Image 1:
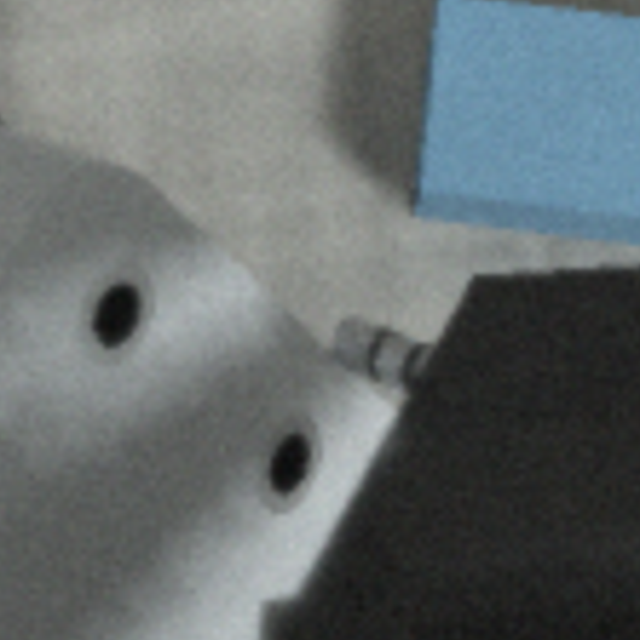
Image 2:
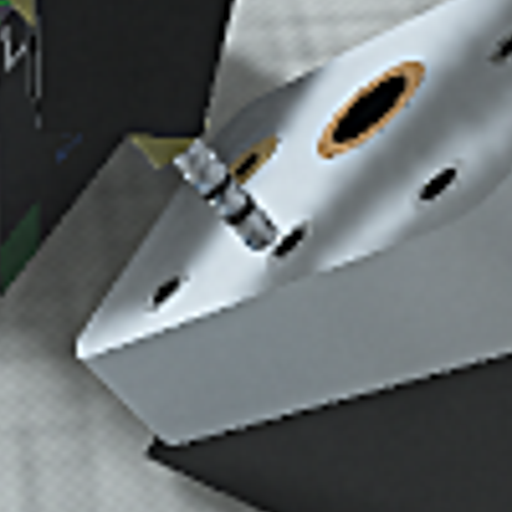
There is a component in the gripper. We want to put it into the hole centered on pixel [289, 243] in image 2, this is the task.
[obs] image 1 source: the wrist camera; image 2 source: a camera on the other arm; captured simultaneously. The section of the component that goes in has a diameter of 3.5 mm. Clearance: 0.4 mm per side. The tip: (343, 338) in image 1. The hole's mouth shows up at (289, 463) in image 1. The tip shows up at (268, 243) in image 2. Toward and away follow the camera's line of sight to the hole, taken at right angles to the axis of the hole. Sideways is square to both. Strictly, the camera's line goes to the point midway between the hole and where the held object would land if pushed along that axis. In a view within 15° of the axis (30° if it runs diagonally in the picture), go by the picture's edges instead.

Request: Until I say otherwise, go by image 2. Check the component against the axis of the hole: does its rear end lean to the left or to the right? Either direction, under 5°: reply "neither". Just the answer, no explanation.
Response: neither
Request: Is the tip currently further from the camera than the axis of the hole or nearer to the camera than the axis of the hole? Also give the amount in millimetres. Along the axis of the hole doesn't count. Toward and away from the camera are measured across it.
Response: 10.1 mm nearer
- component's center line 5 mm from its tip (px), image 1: (391, 358)
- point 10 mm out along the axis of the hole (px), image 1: (388, 508)
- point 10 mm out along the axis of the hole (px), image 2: (228, 179)
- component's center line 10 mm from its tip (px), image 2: (206, 172)
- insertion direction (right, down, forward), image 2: [0.68, 0.69, 0.25]
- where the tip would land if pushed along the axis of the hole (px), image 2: (301, 277)
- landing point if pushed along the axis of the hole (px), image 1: (293, 319)
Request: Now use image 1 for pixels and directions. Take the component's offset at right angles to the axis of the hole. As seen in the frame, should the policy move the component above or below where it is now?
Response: Below
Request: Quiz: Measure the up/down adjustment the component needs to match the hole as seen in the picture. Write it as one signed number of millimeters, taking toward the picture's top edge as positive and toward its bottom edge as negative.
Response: -9.0 mm
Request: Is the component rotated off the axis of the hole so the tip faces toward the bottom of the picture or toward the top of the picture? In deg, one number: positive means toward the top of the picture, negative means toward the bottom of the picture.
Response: 1
